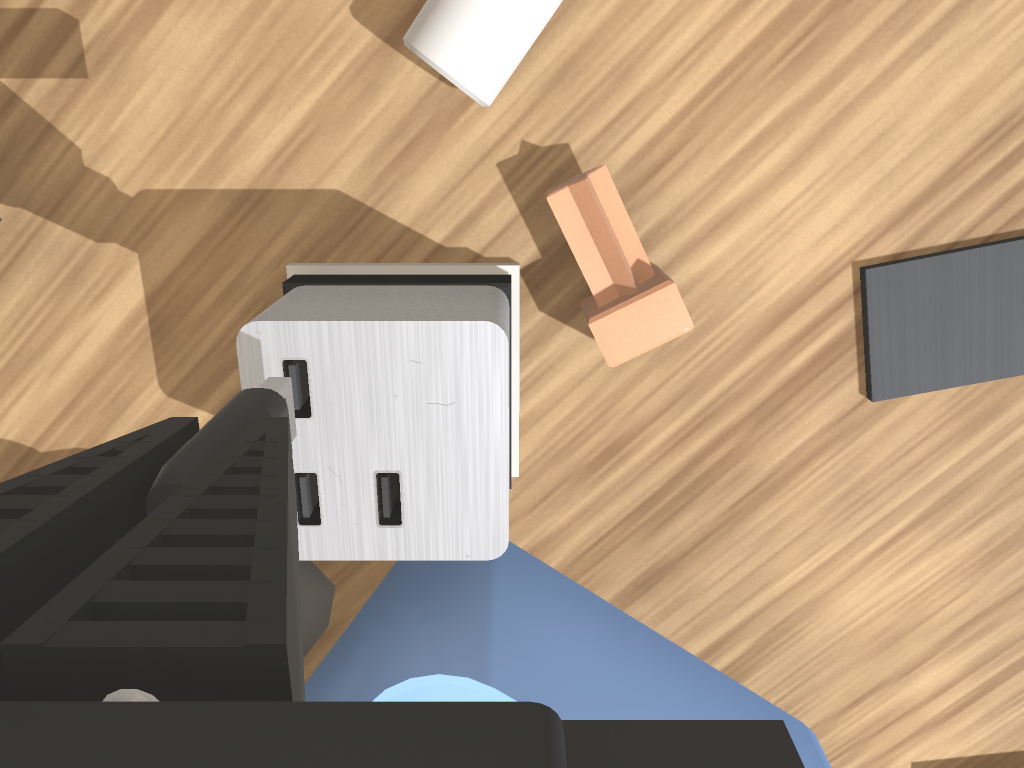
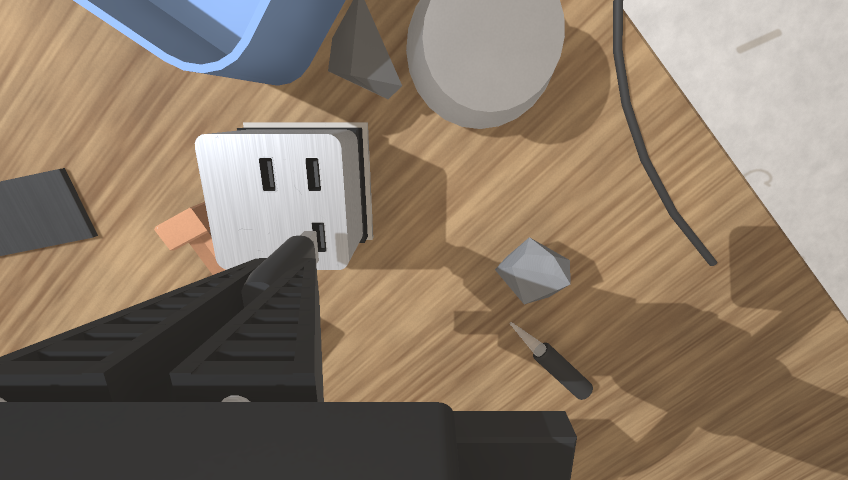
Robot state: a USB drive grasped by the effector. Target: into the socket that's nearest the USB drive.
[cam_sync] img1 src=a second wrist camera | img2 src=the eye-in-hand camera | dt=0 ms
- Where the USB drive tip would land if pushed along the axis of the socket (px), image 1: (297, 388)
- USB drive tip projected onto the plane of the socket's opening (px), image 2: (319, 237)
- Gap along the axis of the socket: 10 mm
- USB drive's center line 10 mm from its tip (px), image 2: (303, 255)
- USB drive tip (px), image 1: (282, 406)
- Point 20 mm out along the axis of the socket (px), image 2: (304, 254)
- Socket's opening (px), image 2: (319, 237)
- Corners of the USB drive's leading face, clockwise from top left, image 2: (304, 230), (316, 230), (319, 260), (307, 260)
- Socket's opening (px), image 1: (297, 389)
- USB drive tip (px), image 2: (311, 245)
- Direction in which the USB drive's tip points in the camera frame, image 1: [0.00, -0.32, 0.95]
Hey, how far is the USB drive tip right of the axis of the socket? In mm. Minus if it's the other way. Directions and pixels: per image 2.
0
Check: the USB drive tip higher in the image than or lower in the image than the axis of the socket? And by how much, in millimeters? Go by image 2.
0 mm
